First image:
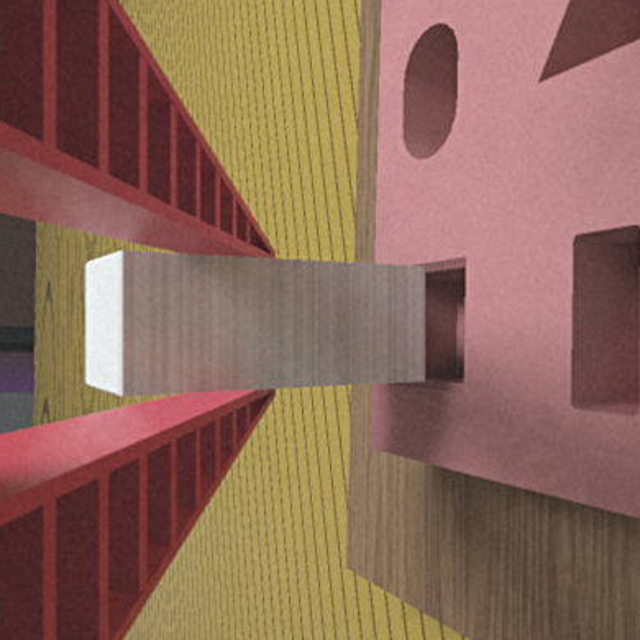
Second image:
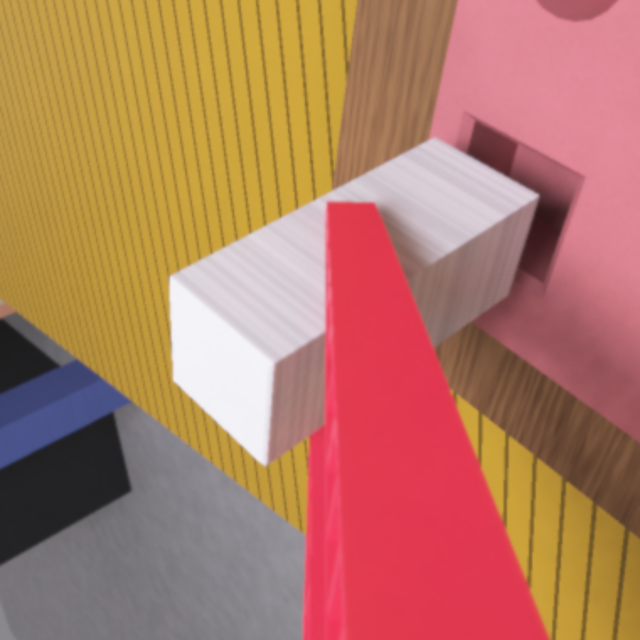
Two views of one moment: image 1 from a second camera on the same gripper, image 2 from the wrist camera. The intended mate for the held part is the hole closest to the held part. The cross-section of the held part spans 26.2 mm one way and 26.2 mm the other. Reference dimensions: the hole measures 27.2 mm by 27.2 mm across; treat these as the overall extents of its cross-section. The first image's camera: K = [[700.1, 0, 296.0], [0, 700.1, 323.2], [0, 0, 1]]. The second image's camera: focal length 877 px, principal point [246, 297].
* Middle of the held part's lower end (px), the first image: [392, 323]
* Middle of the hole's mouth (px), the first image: [423, 325]
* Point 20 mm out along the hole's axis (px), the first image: [354, 322]
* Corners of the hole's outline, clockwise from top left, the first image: [393, 275], [460, 265], [458, 383], [391, 377]
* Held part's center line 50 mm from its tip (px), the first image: [199, 323]
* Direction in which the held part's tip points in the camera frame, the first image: [0.87, 0.00, 0.49]
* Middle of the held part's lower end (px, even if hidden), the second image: [473, 215]
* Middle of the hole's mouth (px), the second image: [503, 205]
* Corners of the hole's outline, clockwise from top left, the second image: [468, 122], [574, 180], [537, 287], [444, 225]
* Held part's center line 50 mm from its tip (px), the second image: [302, 321]
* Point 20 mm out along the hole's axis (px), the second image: [440, 236]
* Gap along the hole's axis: 8.8 mm
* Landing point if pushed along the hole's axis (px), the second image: [500, 202]
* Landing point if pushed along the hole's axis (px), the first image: [421, 325]

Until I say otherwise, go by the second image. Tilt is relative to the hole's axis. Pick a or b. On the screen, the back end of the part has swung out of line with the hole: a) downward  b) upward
a

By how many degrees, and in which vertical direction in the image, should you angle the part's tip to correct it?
4° down

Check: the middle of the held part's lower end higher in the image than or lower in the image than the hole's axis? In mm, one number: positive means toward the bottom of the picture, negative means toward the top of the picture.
-0.8

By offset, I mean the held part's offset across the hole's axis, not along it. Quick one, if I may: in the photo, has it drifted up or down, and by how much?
Up, 0.8 mm

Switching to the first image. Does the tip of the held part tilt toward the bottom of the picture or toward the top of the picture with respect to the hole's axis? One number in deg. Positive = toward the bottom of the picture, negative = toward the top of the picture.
-2

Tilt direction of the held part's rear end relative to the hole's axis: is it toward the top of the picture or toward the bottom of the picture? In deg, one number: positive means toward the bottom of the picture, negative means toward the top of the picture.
+2

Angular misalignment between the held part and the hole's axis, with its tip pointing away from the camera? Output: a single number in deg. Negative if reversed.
+3

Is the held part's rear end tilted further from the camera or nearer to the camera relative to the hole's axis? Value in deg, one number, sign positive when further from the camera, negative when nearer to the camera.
-3
